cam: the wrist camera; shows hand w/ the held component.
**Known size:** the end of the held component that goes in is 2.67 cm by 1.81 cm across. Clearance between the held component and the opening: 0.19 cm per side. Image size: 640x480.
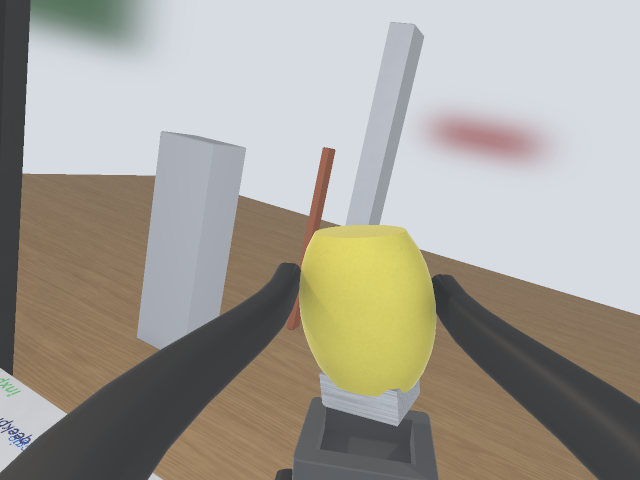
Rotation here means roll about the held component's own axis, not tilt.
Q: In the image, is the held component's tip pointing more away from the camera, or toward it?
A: Away
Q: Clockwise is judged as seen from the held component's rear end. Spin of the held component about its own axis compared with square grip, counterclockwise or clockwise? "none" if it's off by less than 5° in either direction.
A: Clockwise
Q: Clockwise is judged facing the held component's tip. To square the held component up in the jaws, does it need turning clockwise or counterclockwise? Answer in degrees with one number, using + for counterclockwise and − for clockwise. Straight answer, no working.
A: -29
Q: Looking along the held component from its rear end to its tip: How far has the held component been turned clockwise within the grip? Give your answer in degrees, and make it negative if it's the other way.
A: 29
